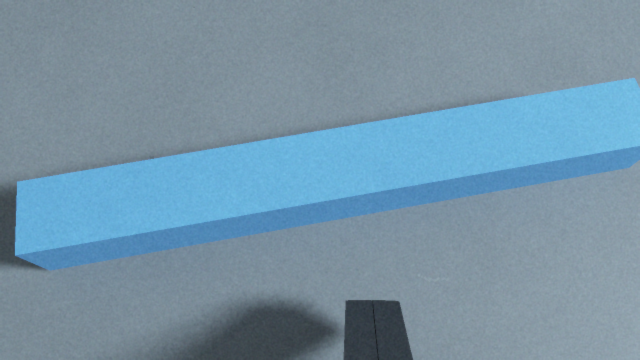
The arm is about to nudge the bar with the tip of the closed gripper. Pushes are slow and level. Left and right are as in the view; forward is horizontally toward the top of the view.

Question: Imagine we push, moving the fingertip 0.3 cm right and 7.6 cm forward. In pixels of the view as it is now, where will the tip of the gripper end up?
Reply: (373, 47)

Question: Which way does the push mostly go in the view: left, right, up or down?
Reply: up

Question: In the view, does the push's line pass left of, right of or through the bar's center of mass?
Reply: Right of it

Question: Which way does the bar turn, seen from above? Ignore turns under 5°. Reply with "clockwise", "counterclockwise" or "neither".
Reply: counterclockwise

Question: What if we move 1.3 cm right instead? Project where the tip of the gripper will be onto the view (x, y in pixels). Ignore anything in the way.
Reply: (426, 314)

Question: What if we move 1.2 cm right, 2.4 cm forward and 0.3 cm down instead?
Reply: (413, 219)
